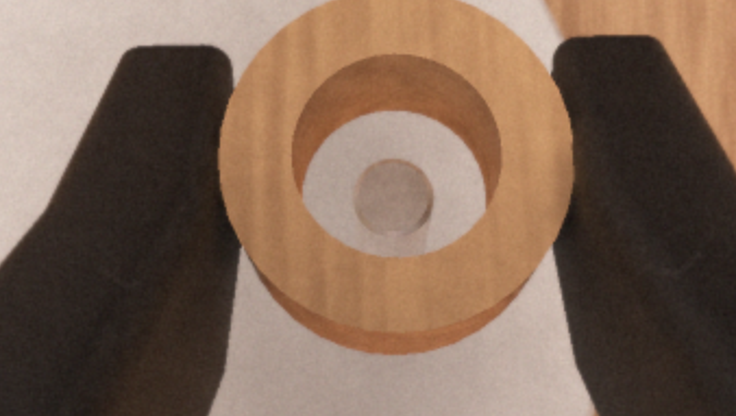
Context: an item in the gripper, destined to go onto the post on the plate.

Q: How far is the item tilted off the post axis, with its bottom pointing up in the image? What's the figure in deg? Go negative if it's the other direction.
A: 0

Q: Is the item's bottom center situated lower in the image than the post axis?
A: yes
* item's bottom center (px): (393, 198)
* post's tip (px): (393, 196)
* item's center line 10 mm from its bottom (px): (396, 164)
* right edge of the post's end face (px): (428, 196)
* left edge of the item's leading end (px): (239, 198)
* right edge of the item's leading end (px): (548, 198)
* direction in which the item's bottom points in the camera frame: [0.00, 0.31, 0.95]

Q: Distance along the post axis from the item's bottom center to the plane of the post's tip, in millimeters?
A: Unclear from nearly end-on: about 0 to 9 mm. A side view would help.
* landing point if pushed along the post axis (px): (392, 218)
